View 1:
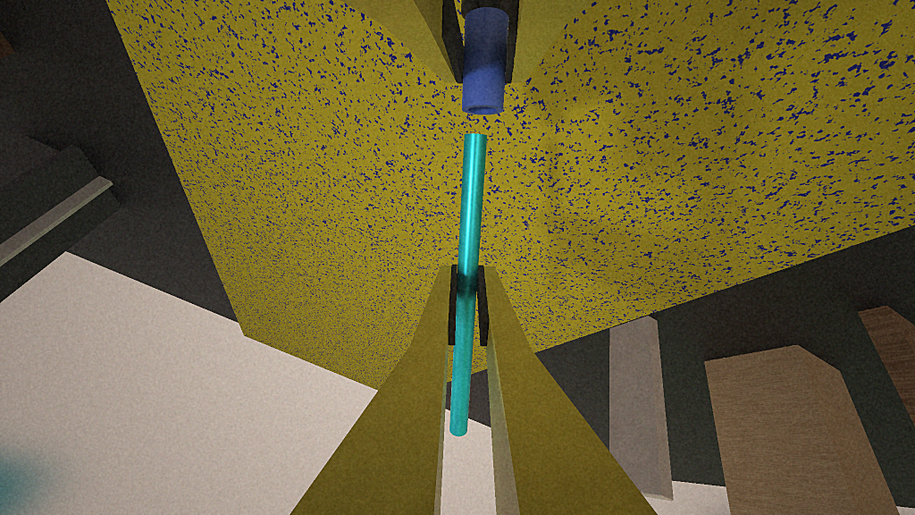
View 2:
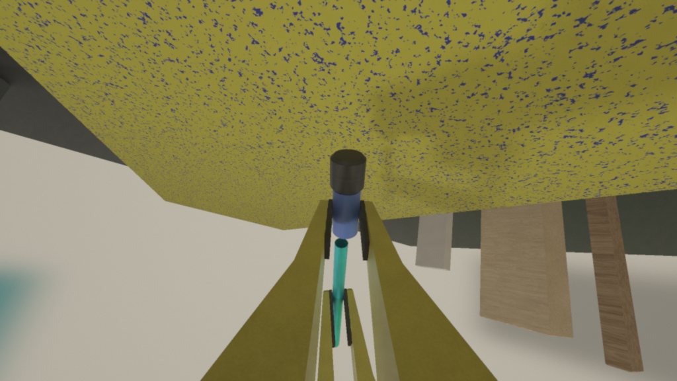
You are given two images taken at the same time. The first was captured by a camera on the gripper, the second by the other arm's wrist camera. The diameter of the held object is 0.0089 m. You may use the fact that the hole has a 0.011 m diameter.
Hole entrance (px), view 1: (482, 110)
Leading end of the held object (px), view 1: (475, 135)
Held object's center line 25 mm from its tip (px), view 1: (471, 200)
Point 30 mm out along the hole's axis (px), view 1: (478, 189)
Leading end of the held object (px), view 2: (341, 242)
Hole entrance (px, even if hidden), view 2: (345, 230)
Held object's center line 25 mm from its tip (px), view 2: (339, 267)
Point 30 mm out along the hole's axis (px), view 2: (343, 263)
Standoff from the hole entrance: 9 mm
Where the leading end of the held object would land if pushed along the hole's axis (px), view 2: (341, 231)
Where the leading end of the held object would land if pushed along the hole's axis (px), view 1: (476, 109)
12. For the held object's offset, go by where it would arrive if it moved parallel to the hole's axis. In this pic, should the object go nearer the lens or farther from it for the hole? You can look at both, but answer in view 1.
Farther
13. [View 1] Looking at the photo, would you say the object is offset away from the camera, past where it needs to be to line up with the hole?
No
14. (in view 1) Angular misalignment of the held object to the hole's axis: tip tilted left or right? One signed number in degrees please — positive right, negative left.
1
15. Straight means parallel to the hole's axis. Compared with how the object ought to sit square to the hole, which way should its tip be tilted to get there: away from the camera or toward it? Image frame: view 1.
Away from the camera
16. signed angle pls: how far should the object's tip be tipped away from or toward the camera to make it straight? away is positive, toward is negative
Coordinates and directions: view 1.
+3°
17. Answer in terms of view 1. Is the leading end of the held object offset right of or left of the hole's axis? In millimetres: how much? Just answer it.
2 mm left
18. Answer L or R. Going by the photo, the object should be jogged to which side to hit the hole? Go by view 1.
R
